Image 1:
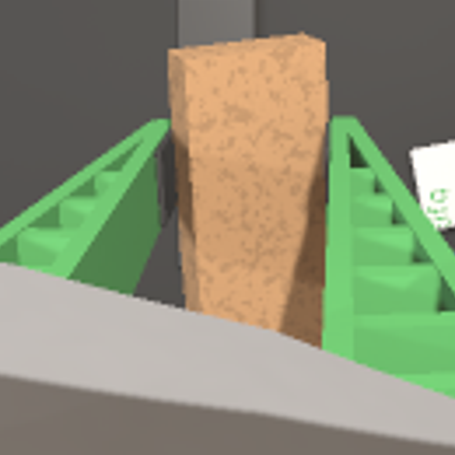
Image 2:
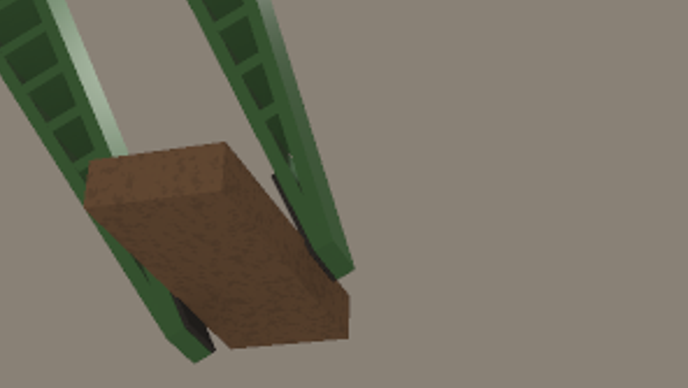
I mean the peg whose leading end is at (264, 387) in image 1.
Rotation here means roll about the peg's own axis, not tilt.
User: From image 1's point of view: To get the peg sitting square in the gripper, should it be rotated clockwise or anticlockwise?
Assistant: clockwise
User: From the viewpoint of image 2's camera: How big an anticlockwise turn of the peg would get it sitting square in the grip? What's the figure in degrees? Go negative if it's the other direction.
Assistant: +27
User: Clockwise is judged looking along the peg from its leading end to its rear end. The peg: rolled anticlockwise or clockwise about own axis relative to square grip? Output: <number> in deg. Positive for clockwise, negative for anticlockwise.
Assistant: +27
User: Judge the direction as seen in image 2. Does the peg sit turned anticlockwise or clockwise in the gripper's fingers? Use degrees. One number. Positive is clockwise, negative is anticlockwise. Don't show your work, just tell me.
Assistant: +27
